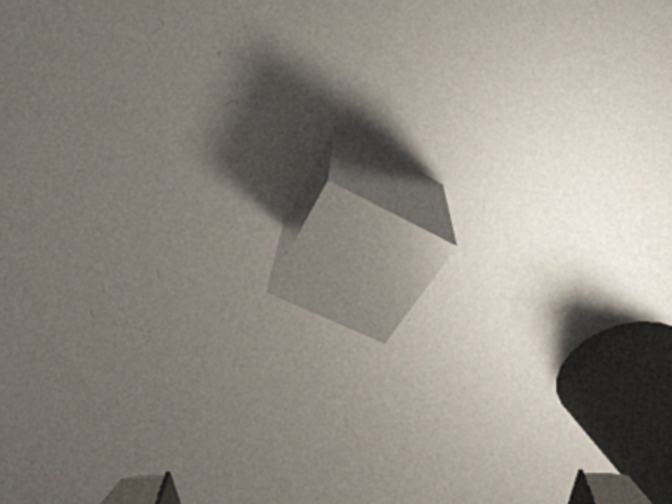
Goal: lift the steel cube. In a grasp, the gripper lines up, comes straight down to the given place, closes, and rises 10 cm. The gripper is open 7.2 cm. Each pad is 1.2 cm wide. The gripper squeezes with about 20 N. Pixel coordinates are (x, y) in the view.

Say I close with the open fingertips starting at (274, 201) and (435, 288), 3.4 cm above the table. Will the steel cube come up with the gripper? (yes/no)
yes
